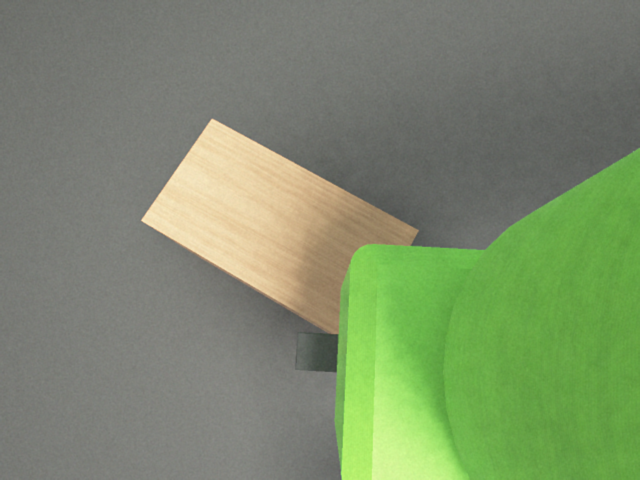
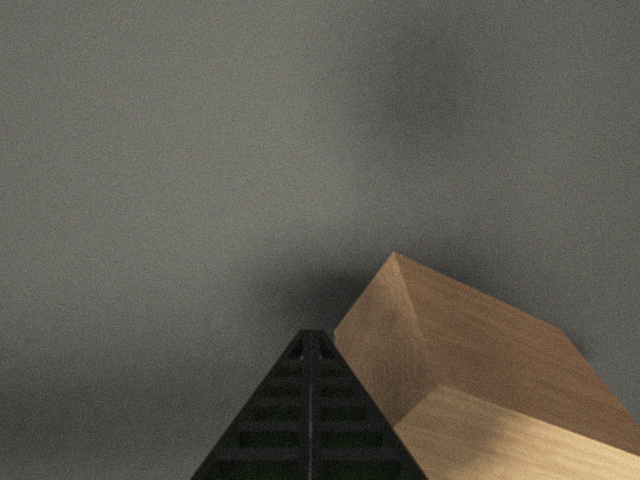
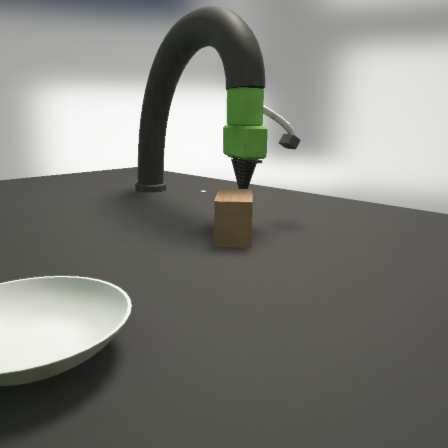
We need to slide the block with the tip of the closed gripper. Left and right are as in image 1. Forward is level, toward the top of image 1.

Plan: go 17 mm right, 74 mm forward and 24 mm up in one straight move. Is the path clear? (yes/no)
yes
